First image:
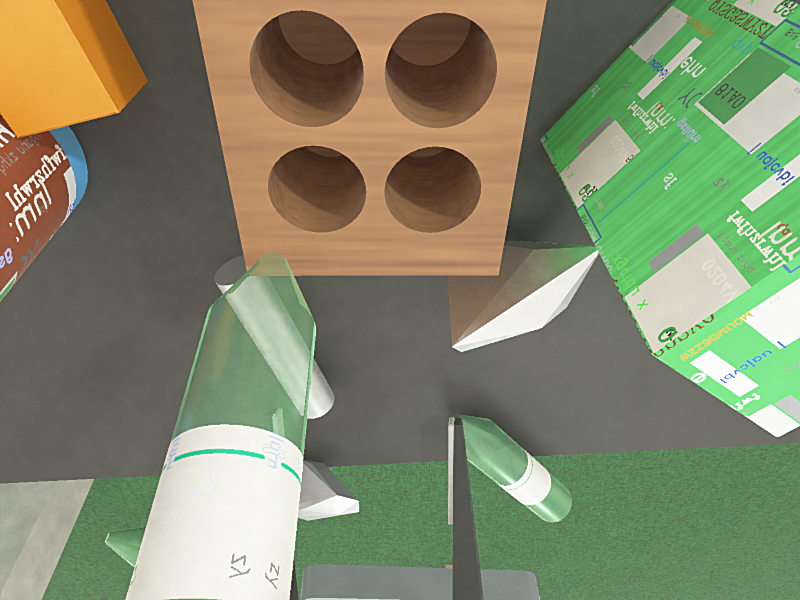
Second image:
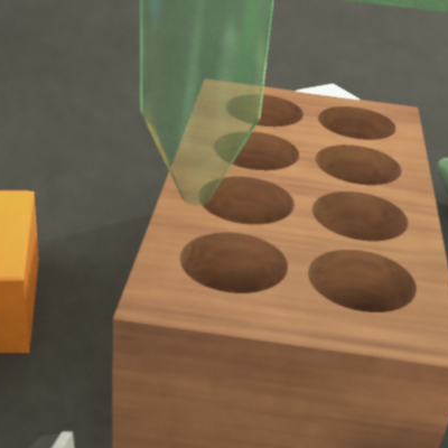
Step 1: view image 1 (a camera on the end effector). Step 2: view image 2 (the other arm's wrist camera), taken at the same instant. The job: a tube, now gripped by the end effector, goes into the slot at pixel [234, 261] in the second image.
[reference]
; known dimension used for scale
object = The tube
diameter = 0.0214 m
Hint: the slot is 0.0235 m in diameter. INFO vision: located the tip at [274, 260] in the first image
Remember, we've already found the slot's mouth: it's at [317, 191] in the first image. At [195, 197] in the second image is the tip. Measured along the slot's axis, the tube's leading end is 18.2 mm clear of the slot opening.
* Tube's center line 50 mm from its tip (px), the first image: [234, 472]
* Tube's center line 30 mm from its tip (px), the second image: [203, 51]
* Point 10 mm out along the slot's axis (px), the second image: [238, 221]
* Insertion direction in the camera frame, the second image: [-0.10, 0.79, 0.61]
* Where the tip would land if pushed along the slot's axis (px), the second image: [190, 274]
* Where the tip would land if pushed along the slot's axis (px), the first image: [285, 217]
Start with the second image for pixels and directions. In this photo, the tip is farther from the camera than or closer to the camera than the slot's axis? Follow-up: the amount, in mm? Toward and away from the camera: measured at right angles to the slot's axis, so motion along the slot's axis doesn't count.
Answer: Closer, 7 mm
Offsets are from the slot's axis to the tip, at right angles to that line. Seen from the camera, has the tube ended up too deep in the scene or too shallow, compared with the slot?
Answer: Too shallow
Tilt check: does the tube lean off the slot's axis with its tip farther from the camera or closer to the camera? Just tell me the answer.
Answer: Farther
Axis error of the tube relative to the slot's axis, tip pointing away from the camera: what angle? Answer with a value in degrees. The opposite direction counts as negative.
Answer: 6
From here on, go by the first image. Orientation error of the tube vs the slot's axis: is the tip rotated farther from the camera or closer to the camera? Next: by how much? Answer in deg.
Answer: Closer, 6°
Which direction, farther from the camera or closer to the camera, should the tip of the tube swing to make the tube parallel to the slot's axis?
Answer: Farther
